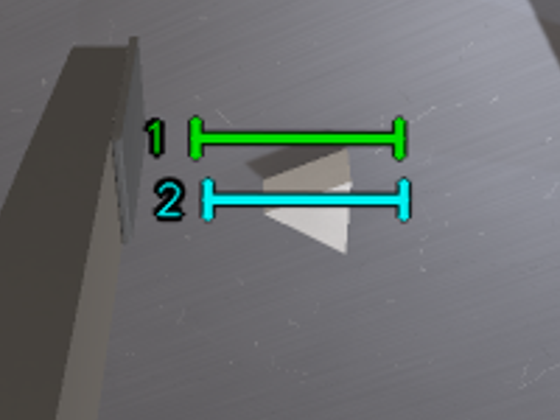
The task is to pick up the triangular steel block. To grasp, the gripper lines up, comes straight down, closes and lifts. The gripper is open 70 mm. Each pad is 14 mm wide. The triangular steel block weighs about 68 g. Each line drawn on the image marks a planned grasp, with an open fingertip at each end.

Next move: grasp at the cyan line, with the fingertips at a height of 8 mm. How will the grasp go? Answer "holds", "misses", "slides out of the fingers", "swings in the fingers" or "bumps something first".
holds
